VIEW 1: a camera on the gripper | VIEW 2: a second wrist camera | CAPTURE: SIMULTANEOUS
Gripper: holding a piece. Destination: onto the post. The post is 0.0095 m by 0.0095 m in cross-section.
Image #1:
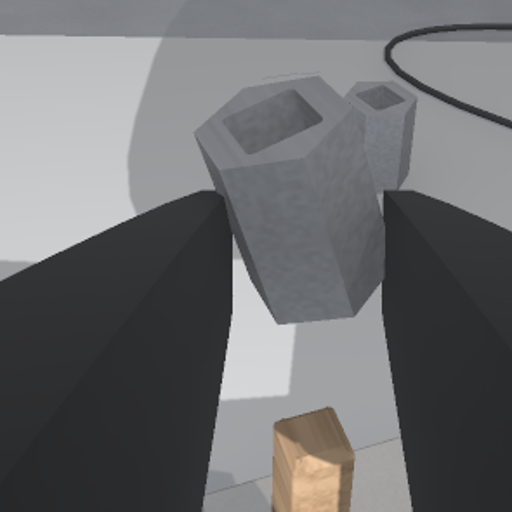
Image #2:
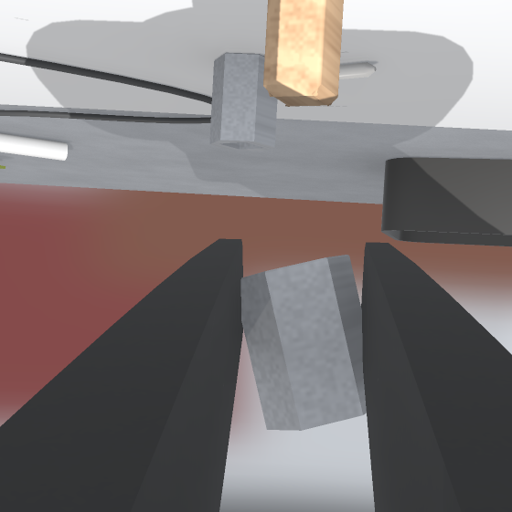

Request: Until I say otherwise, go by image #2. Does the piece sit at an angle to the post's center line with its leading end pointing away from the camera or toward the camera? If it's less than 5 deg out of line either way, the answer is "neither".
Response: neither

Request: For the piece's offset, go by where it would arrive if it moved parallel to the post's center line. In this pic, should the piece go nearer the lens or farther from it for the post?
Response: Nearer

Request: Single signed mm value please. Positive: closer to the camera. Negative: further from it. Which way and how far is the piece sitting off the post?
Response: -4.7

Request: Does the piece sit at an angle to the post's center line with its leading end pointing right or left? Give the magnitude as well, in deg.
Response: Left, 16 deg

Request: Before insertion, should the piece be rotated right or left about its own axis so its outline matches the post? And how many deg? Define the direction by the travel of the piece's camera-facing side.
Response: Right, 4 deg
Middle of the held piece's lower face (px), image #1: (322, 273)
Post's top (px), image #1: (314, 433)
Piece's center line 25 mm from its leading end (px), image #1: (272, 121)
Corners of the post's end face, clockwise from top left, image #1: (279, 418), (329, 404), (349, 447), (297, 463)
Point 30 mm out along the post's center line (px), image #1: (323, 275)
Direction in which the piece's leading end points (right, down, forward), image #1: [0.25, 0.83, 0.51]
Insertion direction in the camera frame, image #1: [-0.03, 0.86, 0.51]
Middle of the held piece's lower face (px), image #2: (291, 267)
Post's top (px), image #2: (300, 101)
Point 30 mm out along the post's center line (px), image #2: (289, 291)
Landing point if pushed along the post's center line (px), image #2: (300, 107)
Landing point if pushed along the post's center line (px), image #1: (314, 406)

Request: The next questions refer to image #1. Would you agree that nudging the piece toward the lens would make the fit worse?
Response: No

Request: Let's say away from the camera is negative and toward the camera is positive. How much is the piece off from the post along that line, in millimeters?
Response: -4.7 mm
